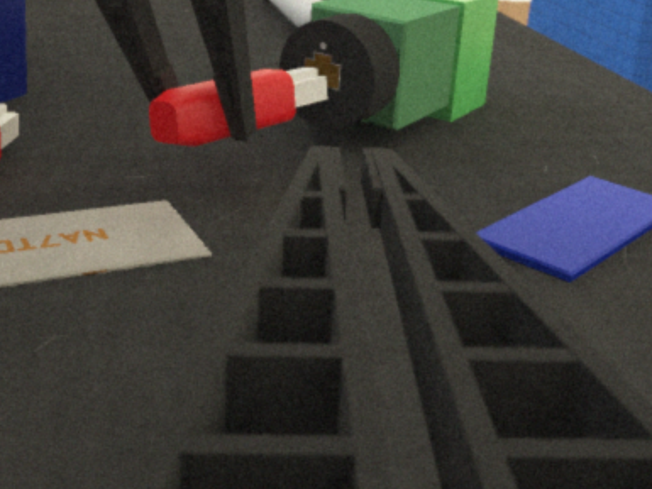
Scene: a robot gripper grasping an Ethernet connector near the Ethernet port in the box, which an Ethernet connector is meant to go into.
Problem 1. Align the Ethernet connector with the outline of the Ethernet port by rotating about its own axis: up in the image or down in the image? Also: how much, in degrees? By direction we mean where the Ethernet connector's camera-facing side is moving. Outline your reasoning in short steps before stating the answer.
Across its tip, its midline runs from (311, 71) to (313, 101)
Matched to the Ethernet port, that would run from (313, 71) to (311, 100)
So it's rolled about 10° up in the image
=> 10° down
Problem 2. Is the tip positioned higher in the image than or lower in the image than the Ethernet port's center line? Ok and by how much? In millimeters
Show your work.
Tip at (312, 86), Ethernet port at (321, 73)
Gap along the axis ≈ 7.4 mm
Pushed straight in, it lands at (325, 81)
Its miss has a component of 8.7 px down in the image
Scale that way ≈ 3.34 px/mm
Offset = 8.7 / 3.34 = 2.6 mm
=> 2.6 mm lower
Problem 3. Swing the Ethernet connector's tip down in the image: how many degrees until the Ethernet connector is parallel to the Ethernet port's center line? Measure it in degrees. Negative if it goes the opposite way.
-4
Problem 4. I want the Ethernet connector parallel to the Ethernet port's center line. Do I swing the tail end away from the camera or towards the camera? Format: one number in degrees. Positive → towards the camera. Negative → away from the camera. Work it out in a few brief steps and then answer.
Tip at (312, 86)
50 mm back along its center line: (184, 117)
If it were straight, that would be at (204, 124)
The difference has a component of 18.2 px away from the camera
At about 2.97 px/mm, that's 18.2 / 2.97 = 6.1 mm
Its tail end leans asin(6.1 / 50) = 7° that way, so its tip points towards the camera
=> +7
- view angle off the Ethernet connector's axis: 42°
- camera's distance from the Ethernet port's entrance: 28.5 cm
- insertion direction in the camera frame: [0.52, -0.23, 0.82]
